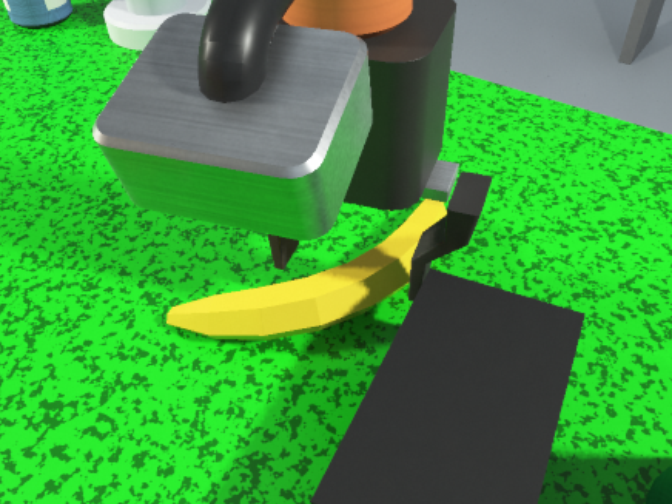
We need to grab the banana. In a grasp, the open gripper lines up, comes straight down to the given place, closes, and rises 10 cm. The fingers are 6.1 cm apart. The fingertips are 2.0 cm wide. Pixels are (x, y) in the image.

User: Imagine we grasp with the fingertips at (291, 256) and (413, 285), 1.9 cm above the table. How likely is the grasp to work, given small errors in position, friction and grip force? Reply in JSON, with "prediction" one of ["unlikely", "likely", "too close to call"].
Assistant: {"prediction": "too close to call"}
